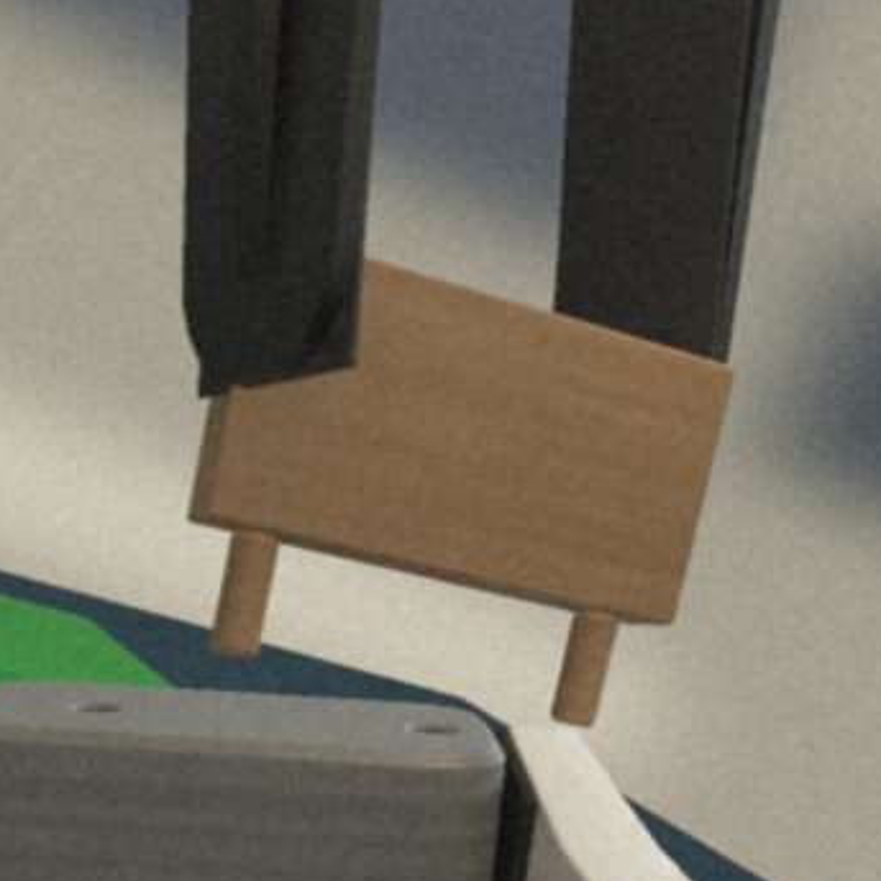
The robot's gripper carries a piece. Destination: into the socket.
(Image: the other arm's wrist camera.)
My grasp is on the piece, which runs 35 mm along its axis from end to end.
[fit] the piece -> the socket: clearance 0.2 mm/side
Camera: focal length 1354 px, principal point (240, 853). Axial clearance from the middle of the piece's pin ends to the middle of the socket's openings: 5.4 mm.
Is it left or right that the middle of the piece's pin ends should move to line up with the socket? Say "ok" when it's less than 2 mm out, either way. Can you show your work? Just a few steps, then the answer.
Leading end at (408, 691), socket at (262, 717)
Gap along the axis ≈ 5.4 mm
Pushed straight in, it lands at (403, 747)
Its miss has a component of 142.6 px right
Scale that way ≈ 10.09 px/mm
Offset = 142.6 / 10.09 = 14.1 mm
Answer: Left
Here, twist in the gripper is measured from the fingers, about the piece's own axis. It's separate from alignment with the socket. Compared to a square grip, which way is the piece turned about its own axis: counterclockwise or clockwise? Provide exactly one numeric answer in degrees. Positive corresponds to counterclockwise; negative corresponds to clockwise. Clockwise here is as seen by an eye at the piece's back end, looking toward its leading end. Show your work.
Across its leading end, its midline runs from (209, 650) to (590, 729)
Square in the fingers, that would run from (246, 657) to (541, 719)
So it's rolled about 23° clockwise
Answer: -23
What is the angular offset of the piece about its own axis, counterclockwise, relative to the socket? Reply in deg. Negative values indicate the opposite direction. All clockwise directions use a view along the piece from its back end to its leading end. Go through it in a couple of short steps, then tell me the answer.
Across its leading end, its midline runs from (209, 650) to (590, 729)
Matched to the socket, that would run from (204, 649) to (613, 733)
So it's rolled about 18° counterclockwise
Answer: 18
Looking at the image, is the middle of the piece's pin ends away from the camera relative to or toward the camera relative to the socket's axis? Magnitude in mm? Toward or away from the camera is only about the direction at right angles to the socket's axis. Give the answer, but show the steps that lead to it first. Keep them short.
Leading end at (408, 691), socket at (262, 717)
Gap along the axis ≈ 5.4 mm
Pushed straight in, it lands at (403, 747)
Its miss has a component of 20.4 px toward the camera
Scale that way ≈ 1.92 px/mm
Offset = 20.4 / 1.92 = 10.6 mm
Answer: Toward, 10.6 mm
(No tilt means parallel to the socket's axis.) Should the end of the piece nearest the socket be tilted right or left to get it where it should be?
right
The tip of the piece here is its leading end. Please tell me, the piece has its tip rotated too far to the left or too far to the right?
Too far to the left.
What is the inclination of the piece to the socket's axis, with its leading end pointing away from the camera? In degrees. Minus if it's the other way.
-9
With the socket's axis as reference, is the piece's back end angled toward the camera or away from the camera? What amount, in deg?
Away, 9°
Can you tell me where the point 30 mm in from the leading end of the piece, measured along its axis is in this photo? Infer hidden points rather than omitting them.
(479, 366)
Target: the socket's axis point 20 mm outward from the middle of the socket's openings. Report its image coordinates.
(273, 518)
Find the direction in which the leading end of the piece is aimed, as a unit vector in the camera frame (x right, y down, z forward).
[-0.20, 0.97, 0.14]
